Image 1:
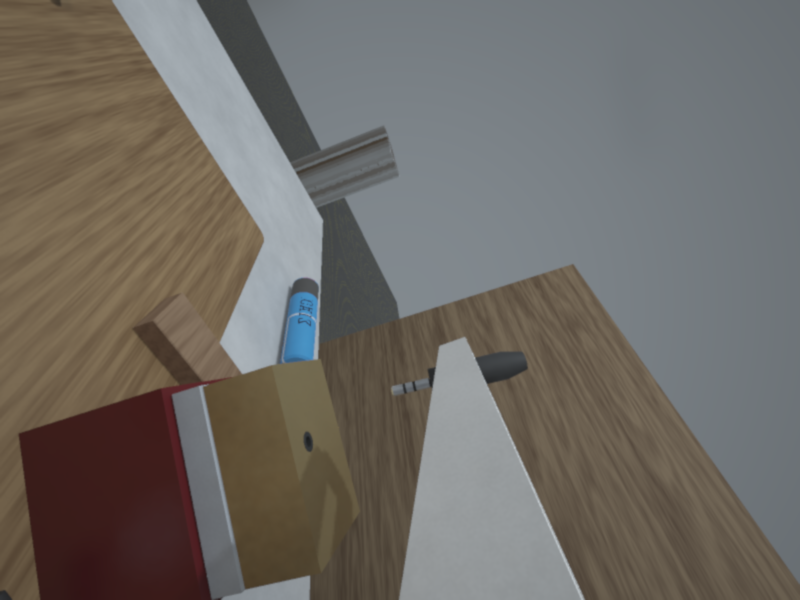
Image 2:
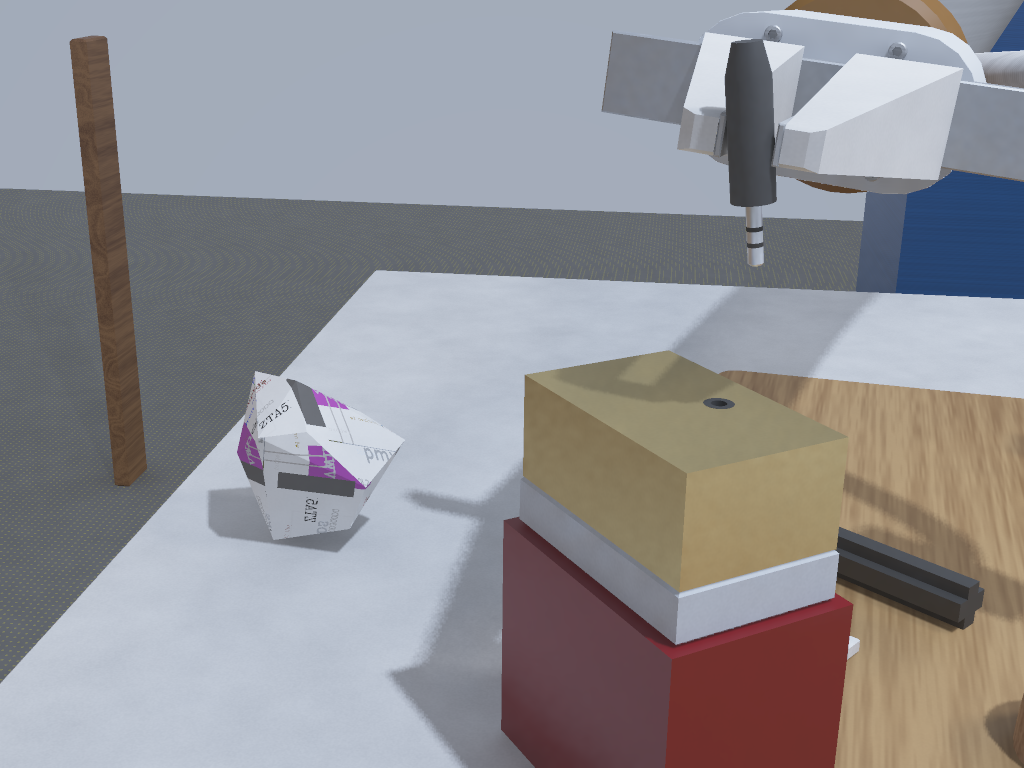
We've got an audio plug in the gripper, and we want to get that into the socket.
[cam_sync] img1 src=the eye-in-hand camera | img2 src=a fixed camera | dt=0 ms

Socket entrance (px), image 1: (308, 441)
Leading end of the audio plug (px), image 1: (392, 391)
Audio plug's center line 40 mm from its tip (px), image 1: (503, 365)
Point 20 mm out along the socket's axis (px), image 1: (359, 427)
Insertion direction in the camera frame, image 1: [-0.94, 0.30, 0.14]
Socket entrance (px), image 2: (718, 403)
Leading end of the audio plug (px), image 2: (755, 265)
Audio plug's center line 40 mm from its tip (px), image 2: (748, 77)
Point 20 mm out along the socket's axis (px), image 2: (724, 321)
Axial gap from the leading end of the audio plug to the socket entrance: 35 mm
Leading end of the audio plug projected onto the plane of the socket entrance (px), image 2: (743, 415)
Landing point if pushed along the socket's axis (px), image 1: (302, 417)
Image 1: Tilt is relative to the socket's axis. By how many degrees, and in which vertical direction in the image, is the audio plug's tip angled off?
2.5° up
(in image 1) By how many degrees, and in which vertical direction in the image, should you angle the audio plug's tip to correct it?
2.5° down
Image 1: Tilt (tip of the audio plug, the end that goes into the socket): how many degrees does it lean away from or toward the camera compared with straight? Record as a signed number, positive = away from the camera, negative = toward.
-6.1°
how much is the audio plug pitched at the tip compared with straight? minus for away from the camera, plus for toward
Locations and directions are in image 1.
+6.1°
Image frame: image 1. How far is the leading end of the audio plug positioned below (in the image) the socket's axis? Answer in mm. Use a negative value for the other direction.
-9
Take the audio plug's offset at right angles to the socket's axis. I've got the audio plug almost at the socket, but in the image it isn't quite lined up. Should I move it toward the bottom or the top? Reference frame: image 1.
bottom
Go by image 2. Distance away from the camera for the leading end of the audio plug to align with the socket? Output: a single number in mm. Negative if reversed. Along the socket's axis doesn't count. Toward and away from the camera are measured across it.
+7
